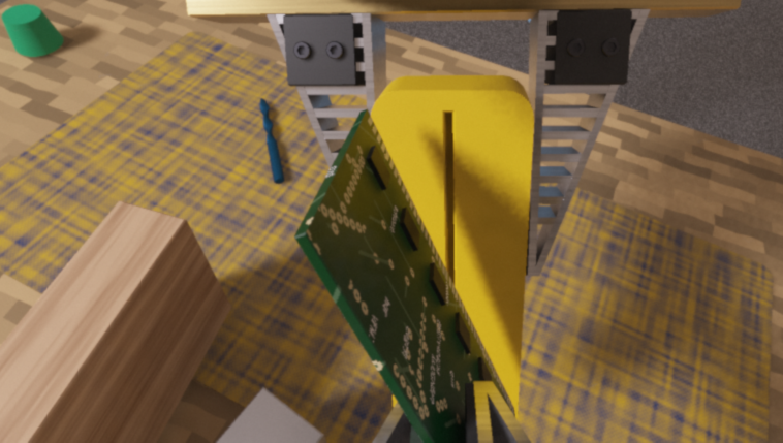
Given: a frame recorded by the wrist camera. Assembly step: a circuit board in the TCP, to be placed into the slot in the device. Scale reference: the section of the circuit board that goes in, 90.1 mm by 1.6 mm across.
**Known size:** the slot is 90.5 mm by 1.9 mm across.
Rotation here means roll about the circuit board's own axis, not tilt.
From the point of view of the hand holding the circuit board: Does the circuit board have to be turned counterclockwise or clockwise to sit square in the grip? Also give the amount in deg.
clockwise, 21°

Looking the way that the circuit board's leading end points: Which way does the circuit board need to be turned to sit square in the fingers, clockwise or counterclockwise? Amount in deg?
clockwise, 21°

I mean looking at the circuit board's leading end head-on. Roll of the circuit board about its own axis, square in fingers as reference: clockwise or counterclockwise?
clockwise

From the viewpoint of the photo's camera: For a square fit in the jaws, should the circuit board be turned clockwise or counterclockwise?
clockwise
